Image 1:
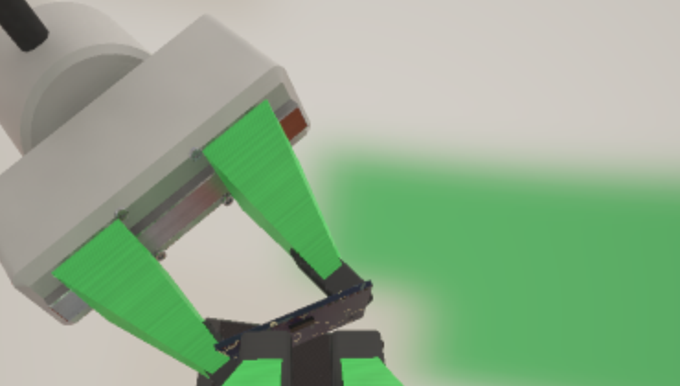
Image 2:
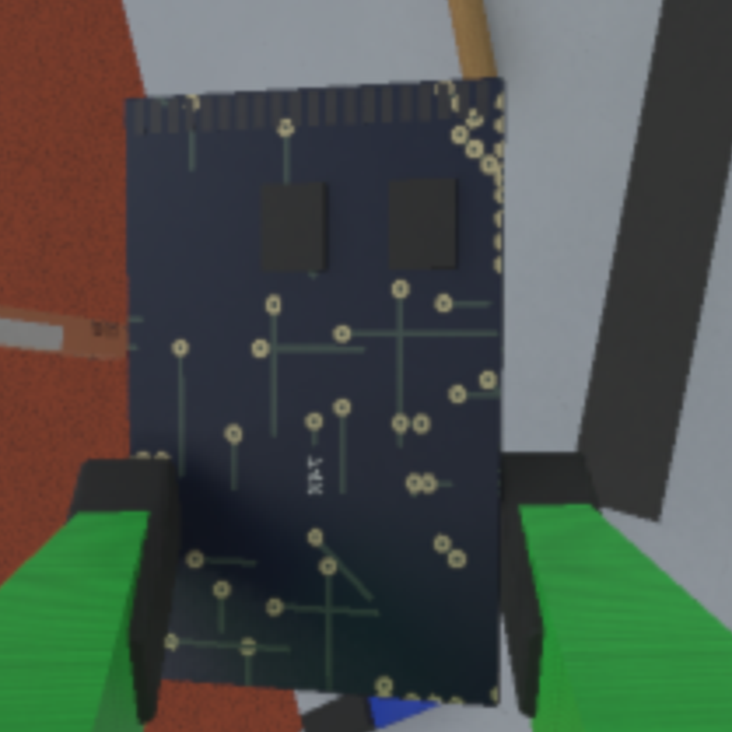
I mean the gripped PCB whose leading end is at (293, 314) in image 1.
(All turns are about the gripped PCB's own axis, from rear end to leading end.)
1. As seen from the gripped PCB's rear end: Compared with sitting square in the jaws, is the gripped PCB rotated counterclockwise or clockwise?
counterclockwise
